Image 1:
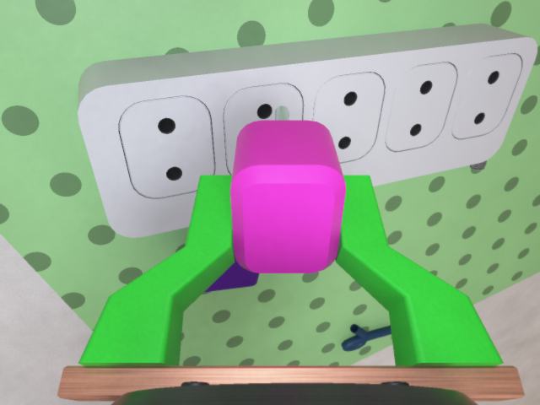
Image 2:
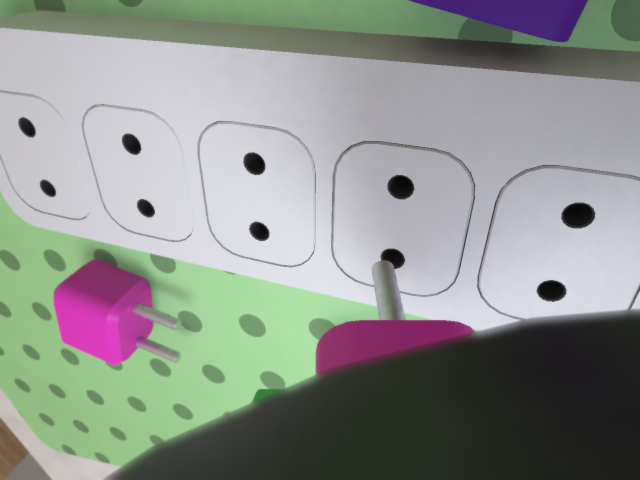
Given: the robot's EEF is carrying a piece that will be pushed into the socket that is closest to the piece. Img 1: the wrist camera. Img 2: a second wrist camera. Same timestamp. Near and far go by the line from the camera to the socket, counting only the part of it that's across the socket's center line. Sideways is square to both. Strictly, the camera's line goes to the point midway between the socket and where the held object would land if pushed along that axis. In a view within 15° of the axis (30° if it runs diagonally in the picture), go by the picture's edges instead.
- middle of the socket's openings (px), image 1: [264, 135]
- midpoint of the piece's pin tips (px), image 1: [281, 139]
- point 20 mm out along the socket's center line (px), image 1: [284, 161]
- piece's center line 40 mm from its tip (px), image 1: [286, 213]
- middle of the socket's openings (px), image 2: [396, 224]
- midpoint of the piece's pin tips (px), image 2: [378, 304]
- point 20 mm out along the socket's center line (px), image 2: [375, 275]
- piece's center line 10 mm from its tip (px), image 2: [384, 340]
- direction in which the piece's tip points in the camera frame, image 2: [0.00, -0.56, 0.83]
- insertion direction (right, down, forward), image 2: [0.34, -0.52, 0.78]
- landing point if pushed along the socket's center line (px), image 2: [397, 254]
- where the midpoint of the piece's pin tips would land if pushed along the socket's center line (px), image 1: [261, 115]
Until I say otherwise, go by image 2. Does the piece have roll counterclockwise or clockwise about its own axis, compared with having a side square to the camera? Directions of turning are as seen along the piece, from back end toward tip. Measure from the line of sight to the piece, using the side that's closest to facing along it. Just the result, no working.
clockwise
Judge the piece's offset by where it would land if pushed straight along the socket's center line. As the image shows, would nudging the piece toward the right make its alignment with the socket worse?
Yes
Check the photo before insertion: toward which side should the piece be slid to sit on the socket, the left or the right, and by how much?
The left, 2.8 mm
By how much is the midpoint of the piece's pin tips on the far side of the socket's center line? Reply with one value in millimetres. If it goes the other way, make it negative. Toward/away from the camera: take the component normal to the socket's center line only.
7.5
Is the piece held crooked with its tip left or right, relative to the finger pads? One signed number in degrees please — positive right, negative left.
0
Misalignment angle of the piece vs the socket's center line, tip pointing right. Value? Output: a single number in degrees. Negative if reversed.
-20
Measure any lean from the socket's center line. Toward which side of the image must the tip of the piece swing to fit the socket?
Right
